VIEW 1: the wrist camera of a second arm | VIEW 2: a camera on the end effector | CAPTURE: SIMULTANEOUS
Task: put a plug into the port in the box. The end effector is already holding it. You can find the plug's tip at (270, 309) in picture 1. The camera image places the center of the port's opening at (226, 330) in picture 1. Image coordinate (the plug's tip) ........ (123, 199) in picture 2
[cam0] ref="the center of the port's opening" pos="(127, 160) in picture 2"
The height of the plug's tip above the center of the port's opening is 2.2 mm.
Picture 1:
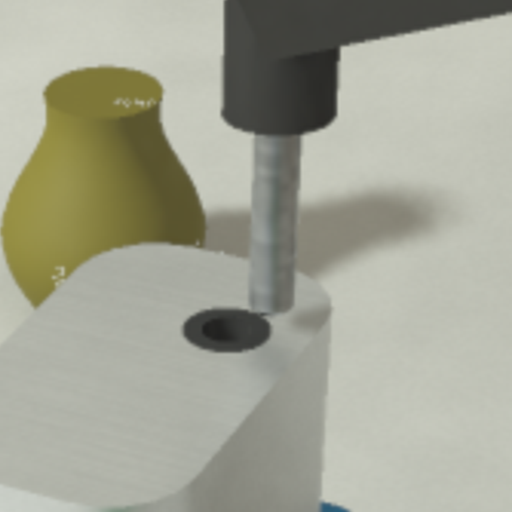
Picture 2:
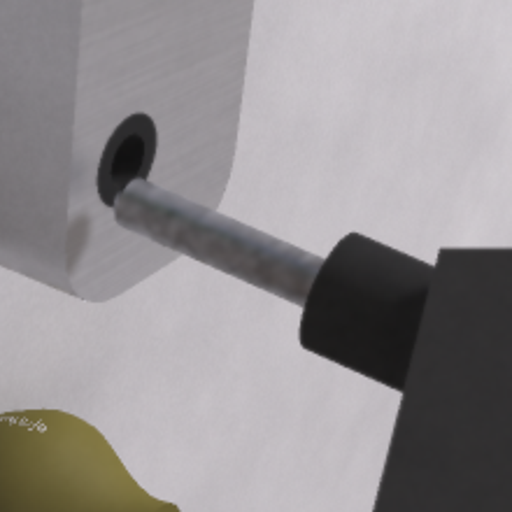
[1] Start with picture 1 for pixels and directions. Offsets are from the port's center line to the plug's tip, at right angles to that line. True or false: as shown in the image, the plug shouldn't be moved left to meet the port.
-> False

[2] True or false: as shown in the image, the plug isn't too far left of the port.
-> True

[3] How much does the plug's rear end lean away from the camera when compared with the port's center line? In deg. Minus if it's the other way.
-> 4

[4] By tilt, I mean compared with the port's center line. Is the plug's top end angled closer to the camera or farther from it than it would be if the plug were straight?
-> It's angled farther from the camera.

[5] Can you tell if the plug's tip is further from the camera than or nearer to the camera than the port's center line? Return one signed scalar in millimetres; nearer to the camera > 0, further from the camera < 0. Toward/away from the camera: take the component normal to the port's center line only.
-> 0.2
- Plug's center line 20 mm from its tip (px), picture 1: (279, 91)
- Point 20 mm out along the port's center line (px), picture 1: (233, 121)
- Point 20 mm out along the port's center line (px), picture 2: (352, 248)
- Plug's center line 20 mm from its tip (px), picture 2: (355, 301)
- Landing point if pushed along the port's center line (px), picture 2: (99, 189)
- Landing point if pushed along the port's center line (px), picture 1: (269, 332)

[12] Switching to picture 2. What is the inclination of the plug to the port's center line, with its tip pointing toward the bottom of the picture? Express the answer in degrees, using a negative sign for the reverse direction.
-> -2

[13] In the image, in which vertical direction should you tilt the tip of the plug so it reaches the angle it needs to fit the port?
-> Down
